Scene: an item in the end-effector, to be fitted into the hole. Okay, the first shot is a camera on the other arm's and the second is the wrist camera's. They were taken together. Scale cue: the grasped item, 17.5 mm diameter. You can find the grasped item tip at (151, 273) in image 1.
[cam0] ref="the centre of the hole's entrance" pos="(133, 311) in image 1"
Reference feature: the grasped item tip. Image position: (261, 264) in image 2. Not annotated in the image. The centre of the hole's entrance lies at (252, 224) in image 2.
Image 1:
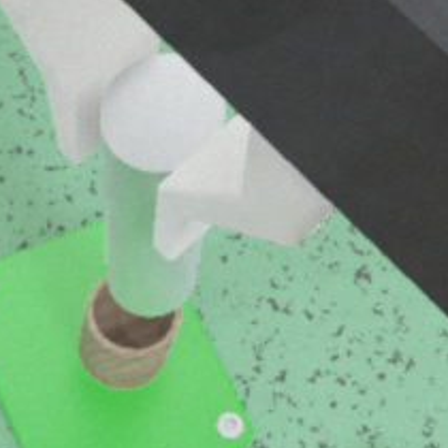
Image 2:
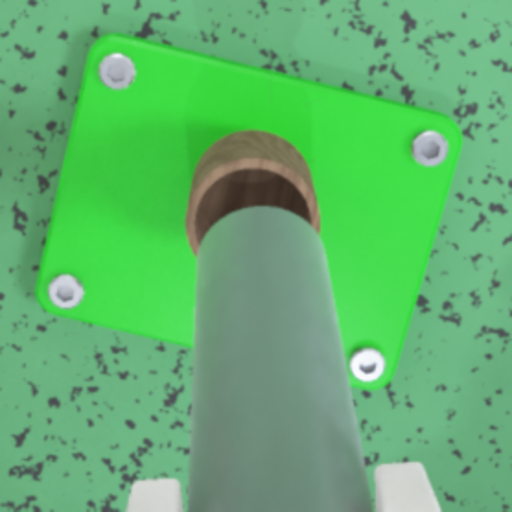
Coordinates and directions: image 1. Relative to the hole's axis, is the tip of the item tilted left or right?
right
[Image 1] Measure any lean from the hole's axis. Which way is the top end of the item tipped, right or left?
It's tipped left.
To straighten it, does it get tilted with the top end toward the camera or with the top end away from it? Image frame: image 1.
Top away
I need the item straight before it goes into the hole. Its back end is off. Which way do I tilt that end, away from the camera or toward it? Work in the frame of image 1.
Away from the camera.
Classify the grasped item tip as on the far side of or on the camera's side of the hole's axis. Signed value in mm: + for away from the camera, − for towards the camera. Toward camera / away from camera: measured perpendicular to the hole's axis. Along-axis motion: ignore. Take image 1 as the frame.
0
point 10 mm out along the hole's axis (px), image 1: (140, 289)
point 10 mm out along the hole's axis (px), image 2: (253, 247)
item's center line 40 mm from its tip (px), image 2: (277, 476)
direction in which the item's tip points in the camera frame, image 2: [-0.01, -0.35, 0.94]
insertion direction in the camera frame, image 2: [0.02, -0.17, 0.98]
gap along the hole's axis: 18 mm
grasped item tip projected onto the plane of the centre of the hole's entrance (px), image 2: (259, 222)
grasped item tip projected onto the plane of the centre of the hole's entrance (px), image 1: (138, 313)
